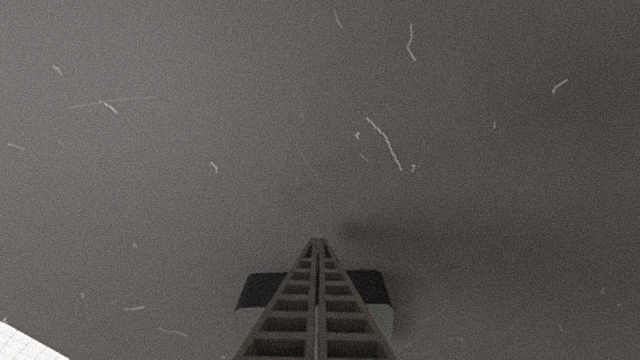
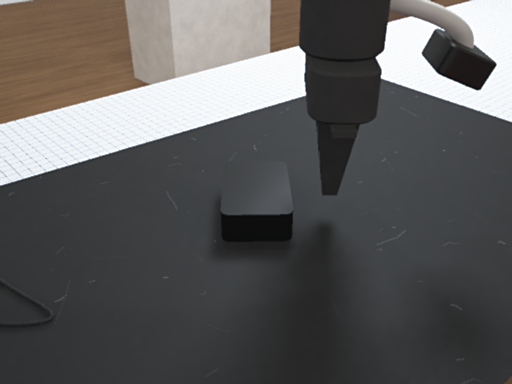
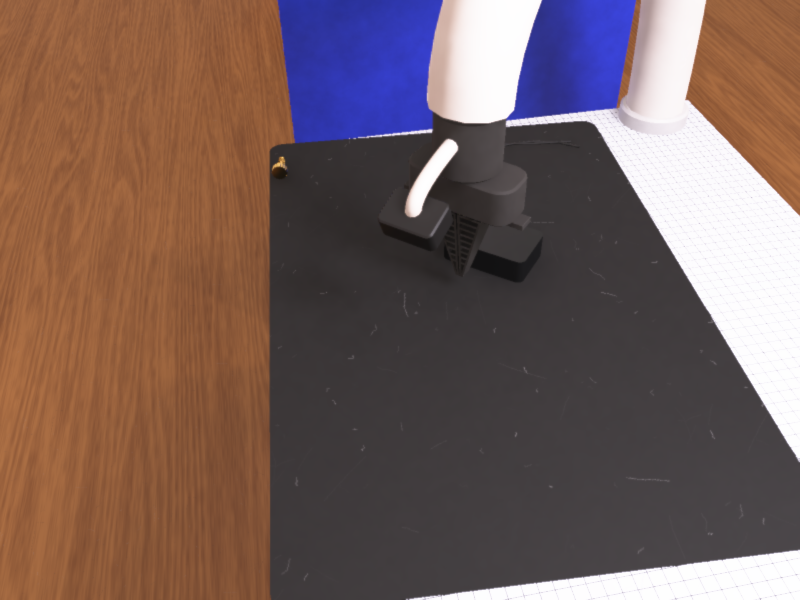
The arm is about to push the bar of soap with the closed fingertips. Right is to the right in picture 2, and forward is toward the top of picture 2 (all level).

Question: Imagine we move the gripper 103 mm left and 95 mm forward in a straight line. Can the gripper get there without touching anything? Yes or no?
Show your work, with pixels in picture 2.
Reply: Path of the gripper's tip: (329, 193) to (219, 146)
Height above the table: 22 mm to 22 mm
After 39 mm, a finger hits the bar of soap at (288, 176).
Answer: No
